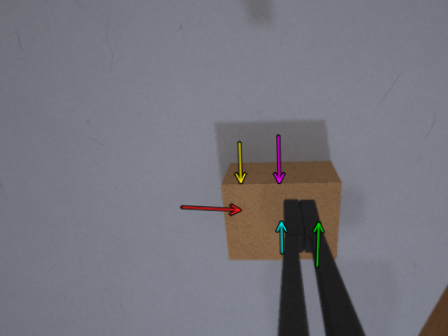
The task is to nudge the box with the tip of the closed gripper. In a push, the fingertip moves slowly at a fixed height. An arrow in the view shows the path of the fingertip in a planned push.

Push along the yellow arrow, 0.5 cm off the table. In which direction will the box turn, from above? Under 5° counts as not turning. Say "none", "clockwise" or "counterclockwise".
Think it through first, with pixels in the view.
The push goes from (239, 142) to (240, 182).
In the view, it goes mostly down.
The center of mass is at (281, 209). Projected to the push's height, it's at (280, 200).
The push's line passes left of the center of mass.
Pushing down, left of the center of mass, turns it counterclockwise.
Answer: counterclockwise
